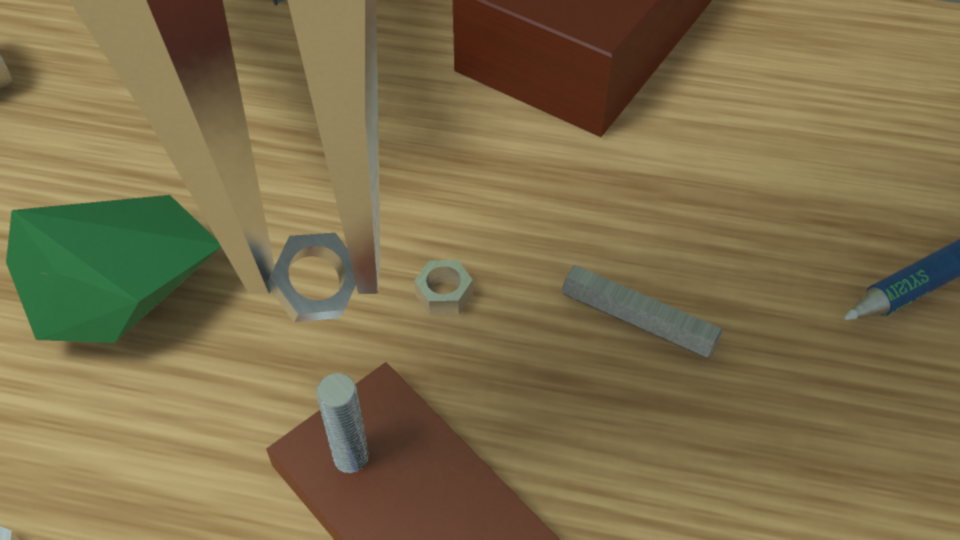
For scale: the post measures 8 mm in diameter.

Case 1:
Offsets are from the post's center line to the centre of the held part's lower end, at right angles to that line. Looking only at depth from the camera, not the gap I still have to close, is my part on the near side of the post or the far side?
It's on the near side.
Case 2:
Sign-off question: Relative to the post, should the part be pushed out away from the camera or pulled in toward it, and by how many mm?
Out away from the camera, 3.5 mm
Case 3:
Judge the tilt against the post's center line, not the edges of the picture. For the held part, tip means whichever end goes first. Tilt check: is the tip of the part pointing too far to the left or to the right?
left
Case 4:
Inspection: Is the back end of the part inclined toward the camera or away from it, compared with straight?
The back end is inclined 25.4° toward the camera.
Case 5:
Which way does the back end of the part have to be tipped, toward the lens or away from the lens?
Away from the lens
